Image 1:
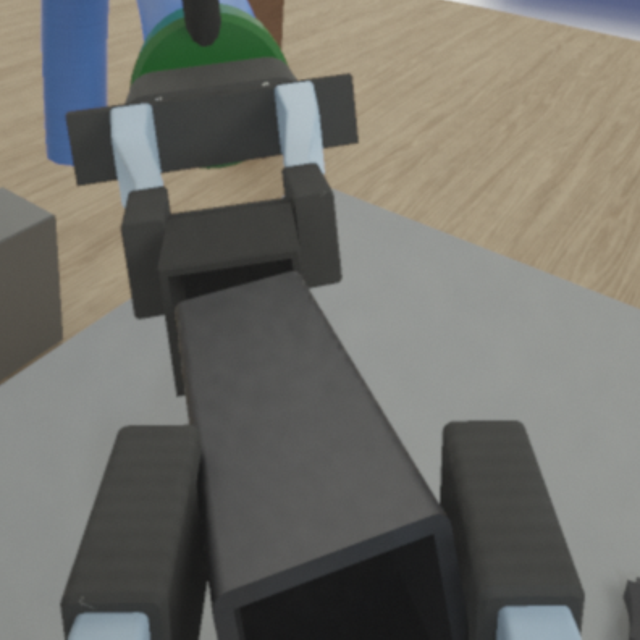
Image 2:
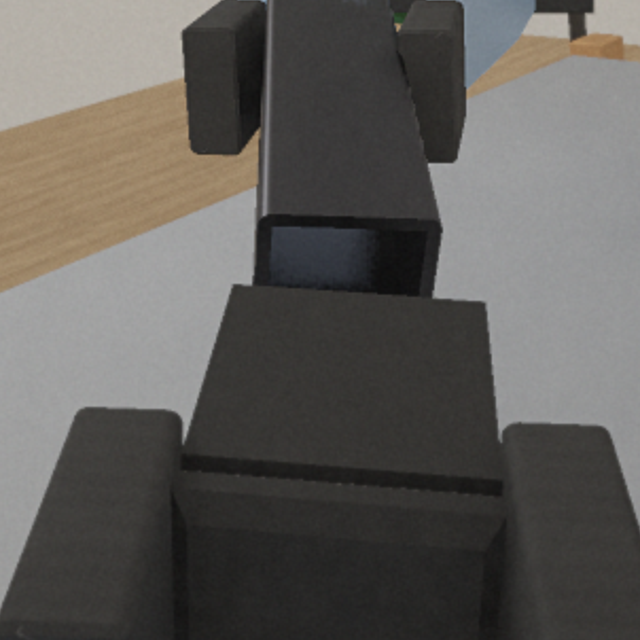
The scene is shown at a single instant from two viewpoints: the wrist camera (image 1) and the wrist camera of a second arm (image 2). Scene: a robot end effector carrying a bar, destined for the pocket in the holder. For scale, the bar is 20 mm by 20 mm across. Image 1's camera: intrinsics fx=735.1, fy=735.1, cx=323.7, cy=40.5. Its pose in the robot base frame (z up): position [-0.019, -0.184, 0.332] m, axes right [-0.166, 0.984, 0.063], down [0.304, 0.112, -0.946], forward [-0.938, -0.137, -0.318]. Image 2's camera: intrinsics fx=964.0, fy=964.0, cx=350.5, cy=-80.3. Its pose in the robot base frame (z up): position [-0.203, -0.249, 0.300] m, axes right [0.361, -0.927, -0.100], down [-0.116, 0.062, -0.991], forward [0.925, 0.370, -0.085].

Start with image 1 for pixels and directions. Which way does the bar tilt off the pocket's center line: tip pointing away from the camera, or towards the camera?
Away
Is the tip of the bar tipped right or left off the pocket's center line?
Left
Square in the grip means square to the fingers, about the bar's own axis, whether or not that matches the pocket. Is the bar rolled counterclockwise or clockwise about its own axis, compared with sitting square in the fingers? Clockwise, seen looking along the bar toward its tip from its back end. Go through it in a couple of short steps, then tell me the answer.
Across its tip, its midline runs from (185, 366) to (311, 329)
Square in the fingers, that would run from (184, 355) to (312, 339)
So it's rolled about 10° counterclockwise
Answer: Counterclockwise
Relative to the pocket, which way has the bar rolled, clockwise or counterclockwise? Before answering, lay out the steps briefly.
Across its tip, its midline runs from (185, 366) to (311, 329)
Matched to the pocket, that would run from (185, 362) to (311, 332)
So it's rolled about 3° counterclockwise
Answer: Counterclockwise
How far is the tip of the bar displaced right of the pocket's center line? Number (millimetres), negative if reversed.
1.8
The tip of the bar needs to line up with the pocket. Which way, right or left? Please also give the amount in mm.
Left, 1.8 mm
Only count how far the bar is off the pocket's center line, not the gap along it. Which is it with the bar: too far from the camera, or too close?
Too close to the camera, 3.1 mm.
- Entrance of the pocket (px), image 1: (237, 324)
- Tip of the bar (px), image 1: (249, 347)
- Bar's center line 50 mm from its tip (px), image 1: (332, 598)
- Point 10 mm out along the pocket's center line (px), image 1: (238, 357)
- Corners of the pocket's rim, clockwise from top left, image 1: (167, 276), (292, 258), (304, 369), (184, 389)
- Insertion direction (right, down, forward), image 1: [-0.12, -0.16, 0.98]
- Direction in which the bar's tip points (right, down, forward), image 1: [-0.25, -0.05, 0.97]
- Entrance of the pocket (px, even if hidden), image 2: (354, 395)
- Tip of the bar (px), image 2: (344, 291)
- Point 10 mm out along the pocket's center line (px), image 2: (361, 328)
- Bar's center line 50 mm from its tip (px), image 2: (326, 66)
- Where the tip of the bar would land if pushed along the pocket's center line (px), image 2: (334, 369)
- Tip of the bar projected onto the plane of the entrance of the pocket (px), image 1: (248, 306)
